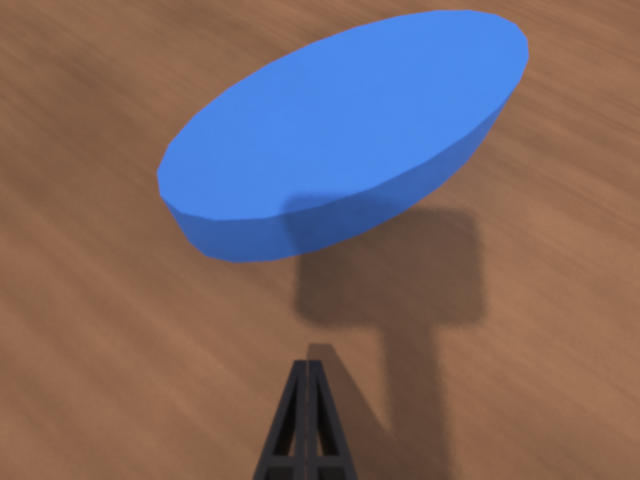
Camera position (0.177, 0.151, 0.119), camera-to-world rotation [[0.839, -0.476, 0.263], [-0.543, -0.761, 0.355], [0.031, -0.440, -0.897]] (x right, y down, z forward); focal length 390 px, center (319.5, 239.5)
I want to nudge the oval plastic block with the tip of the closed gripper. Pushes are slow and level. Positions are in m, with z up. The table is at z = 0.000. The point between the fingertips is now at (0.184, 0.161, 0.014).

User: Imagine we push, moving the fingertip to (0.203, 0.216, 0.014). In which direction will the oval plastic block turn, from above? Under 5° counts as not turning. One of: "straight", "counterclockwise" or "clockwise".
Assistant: clockwise

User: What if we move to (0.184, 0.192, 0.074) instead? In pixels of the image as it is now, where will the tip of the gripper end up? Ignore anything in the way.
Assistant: (194, 146)

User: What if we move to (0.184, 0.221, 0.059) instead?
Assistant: (152, 98)
